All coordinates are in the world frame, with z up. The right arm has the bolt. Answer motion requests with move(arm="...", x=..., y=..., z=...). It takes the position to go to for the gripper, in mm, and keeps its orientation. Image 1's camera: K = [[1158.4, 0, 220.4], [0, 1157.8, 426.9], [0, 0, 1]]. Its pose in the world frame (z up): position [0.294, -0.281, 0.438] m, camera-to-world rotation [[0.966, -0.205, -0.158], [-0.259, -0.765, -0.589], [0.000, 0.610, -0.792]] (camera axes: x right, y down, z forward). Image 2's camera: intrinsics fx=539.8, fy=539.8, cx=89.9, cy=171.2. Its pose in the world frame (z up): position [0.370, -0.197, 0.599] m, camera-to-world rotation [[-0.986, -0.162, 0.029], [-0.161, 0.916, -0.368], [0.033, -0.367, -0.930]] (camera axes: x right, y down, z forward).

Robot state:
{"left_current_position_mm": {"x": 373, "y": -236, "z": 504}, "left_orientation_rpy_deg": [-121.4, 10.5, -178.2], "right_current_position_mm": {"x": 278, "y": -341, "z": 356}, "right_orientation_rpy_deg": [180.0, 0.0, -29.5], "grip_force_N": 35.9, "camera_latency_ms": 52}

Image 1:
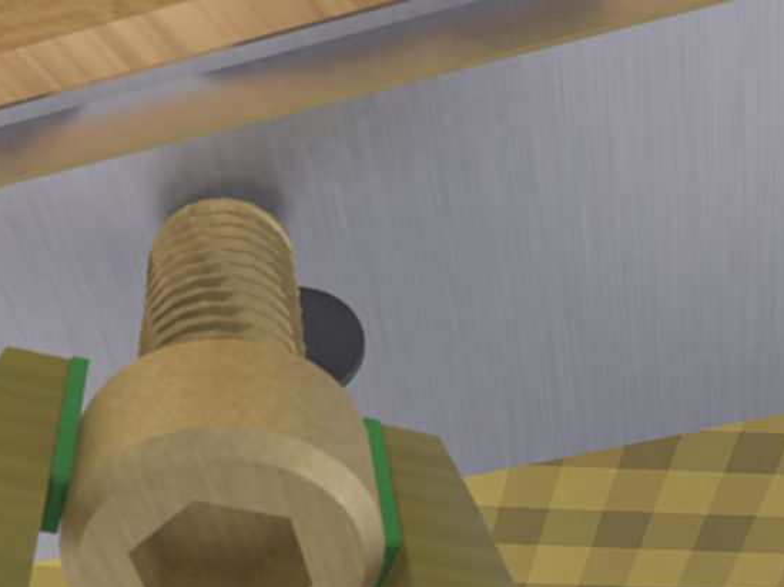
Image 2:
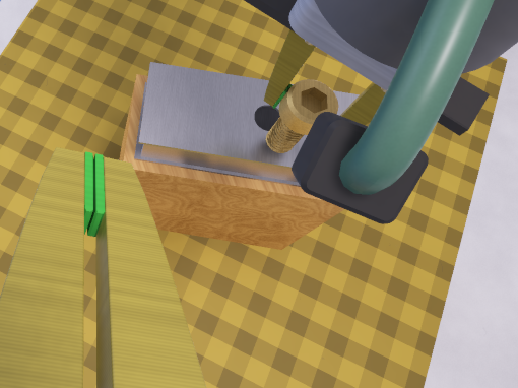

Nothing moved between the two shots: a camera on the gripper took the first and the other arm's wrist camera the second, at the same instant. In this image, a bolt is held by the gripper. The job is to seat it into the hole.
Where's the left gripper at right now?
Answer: {"x": 373, "y": -236, "z": 504}
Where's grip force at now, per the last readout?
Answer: 35.9 N
